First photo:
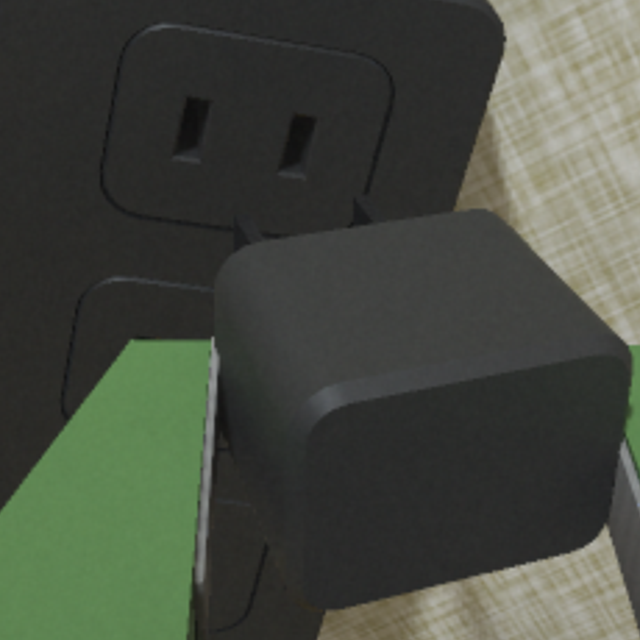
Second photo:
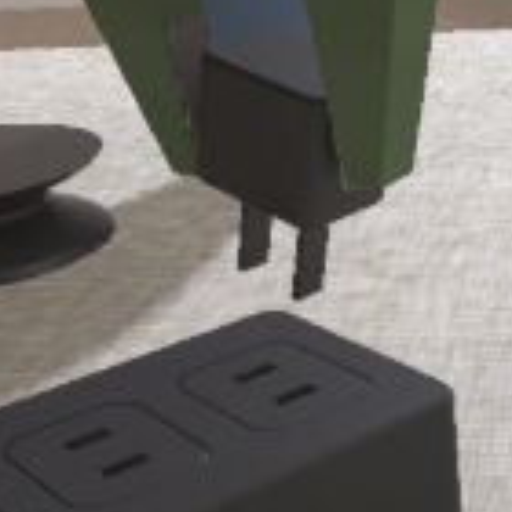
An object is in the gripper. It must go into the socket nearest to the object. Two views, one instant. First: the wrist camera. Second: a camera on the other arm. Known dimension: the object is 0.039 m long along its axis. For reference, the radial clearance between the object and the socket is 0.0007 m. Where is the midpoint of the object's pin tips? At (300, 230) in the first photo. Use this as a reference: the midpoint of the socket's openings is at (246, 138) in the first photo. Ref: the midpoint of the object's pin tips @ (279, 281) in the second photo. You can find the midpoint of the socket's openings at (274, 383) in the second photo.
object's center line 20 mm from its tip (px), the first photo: (371, 338)
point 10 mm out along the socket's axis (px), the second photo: (268, 332)
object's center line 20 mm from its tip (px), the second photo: (289, 174)
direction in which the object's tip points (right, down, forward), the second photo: [-0.11, 0.87, 0.48]
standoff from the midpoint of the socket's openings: 20.5 mm
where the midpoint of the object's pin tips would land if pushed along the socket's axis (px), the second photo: (291, 389)
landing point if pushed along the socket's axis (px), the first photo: (283, 138)
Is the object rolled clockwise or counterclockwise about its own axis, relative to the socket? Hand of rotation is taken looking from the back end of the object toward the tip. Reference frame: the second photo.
counterclockwise
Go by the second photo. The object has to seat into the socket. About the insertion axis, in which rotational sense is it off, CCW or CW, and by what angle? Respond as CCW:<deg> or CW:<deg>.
CCW:12
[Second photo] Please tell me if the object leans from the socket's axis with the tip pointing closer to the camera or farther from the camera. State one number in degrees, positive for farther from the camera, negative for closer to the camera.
8
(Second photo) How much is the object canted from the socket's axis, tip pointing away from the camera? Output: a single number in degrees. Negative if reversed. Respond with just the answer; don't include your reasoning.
8
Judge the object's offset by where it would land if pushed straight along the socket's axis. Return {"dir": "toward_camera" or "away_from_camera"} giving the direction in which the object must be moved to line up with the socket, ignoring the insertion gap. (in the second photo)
{"dir": "away_from_camera"}
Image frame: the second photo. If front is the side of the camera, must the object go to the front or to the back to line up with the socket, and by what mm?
To the back, 3.2 mm.
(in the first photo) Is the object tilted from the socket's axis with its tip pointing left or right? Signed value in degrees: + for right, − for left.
-13
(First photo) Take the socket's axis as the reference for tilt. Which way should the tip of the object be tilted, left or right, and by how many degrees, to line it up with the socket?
Right, 13 degrees
